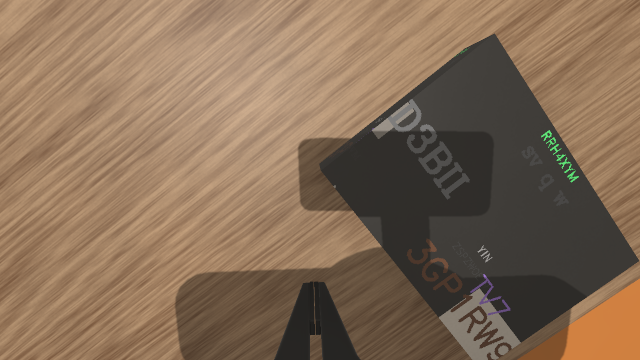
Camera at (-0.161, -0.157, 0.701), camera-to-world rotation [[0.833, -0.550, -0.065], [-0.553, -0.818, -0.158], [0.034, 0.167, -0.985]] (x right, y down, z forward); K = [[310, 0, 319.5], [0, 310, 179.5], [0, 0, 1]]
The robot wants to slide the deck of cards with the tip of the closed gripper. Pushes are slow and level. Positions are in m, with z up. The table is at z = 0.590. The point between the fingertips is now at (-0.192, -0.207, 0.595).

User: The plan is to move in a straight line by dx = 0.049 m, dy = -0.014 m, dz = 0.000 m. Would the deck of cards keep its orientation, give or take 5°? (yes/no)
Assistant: no
